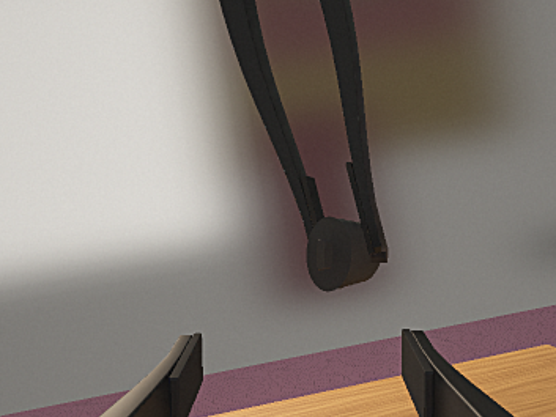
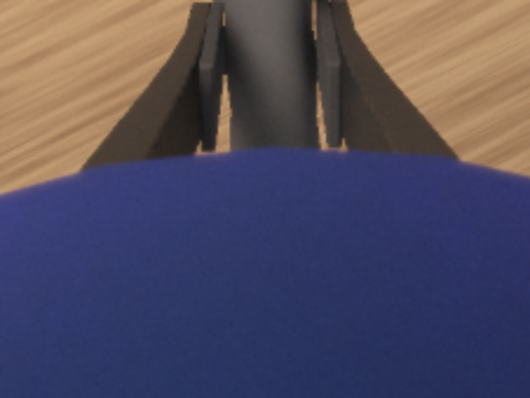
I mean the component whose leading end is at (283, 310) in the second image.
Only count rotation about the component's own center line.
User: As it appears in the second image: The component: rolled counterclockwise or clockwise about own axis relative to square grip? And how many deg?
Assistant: counterclockwise, 17°
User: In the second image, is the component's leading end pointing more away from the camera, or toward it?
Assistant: away
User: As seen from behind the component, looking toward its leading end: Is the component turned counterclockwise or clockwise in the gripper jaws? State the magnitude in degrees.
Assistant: counterclockwise, 17°
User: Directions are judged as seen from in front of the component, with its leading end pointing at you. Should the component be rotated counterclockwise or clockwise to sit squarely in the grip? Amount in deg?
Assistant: counterclockwise, 17°
